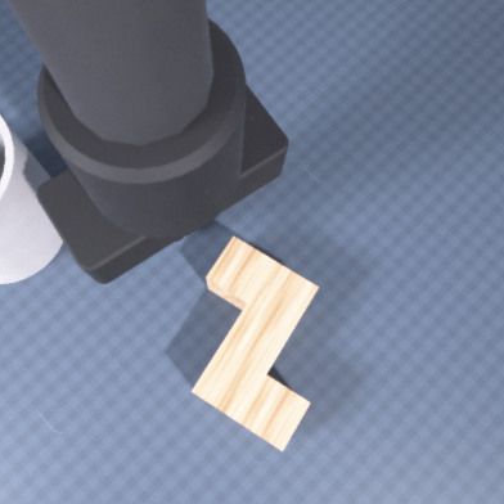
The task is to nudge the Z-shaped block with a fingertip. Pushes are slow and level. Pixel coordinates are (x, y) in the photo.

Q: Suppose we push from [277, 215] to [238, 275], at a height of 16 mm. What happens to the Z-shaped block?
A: It slides, and turns counterclockwise by about 15° (seen from above).

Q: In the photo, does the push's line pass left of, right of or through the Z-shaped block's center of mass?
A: Left of it

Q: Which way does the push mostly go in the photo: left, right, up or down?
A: down
